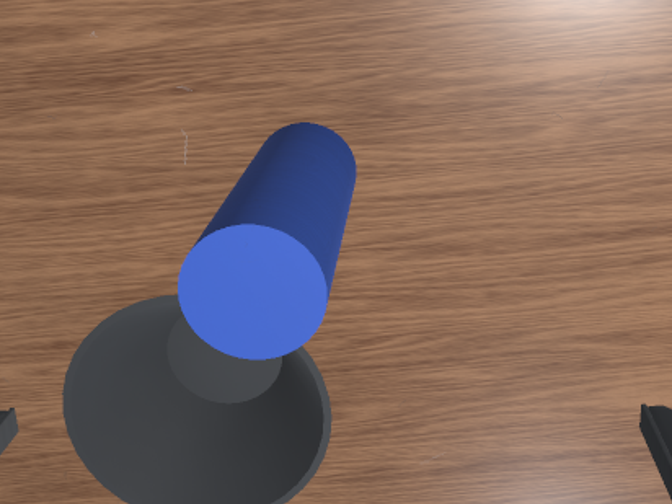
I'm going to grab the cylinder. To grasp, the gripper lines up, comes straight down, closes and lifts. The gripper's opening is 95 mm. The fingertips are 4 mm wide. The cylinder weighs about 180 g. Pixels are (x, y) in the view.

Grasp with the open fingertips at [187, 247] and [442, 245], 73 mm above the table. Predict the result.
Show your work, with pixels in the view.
Way in: clear.
The fingers overlap it by 46 mm from their tips.
Width at the pads: 49 mm
Once gripped, the pads press on it about 10° from head-on.
Weight: about 180 g
Center of mass: [284, 220], 5 mm horizontally from the middle of where it's gripped
The pads can hold that.
Answer: It's held firmly, and lifts cleanly.
